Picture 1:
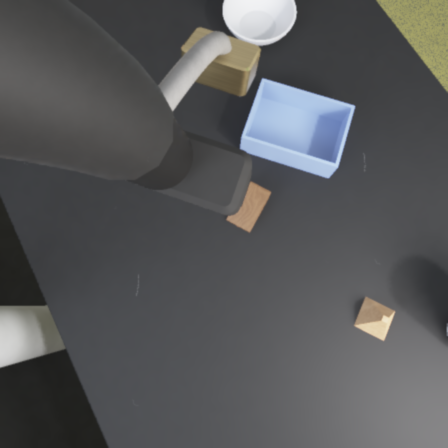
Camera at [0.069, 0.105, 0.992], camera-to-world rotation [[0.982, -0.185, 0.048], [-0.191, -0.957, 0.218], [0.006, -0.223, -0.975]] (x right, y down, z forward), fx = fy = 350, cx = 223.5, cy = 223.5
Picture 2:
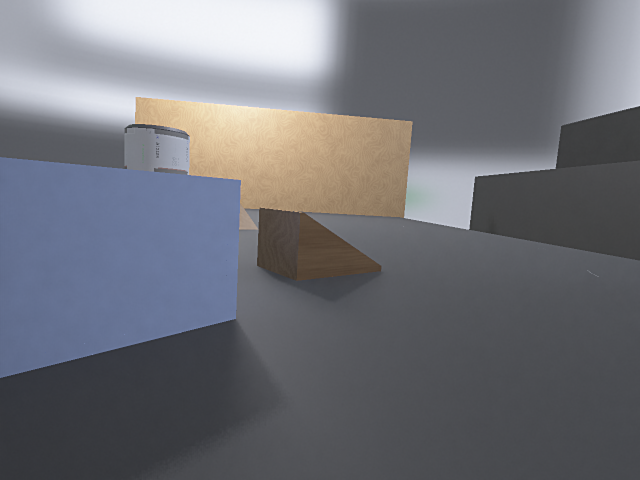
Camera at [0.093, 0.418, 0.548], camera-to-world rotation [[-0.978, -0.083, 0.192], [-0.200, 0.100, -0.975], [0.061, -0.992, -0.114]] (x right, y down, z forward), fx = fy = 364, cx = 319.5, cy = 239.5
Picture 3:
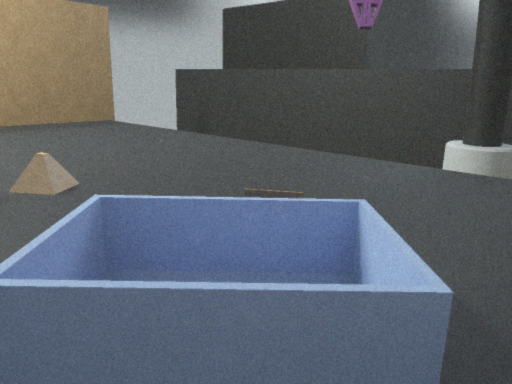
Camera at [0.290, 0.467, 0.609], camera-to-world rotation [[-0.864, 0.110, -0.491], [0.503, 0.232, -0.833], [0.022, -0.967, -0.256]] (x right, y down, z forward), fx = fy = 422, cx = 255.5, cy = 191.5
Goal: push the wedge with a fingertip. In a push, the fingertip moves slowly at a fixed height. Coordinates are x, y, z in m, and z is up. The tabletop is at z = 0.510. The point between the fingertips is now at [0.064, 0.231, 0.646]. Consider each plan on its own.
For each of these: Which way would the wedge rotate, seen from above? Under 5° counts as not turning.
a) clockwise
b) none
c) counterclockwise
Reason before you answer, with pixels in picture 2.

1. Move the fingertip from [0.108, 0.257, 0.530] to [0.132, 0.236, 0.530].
Center of mass: [309, 249]
Path: [358, 242] to [315, 233]
The line of the push goes through the center of mass.
That leaves almost no lever to turn it.
Answer: b

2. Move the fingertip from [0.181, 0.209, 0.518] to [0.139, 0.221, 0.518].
Center of mass: [309, 249]
Path: [246, 242] to [306, 251]
Looking along the push, its line passes 0.010 m left of the center of mass.
Pushing on the left turns it clockwise.
Answer: a
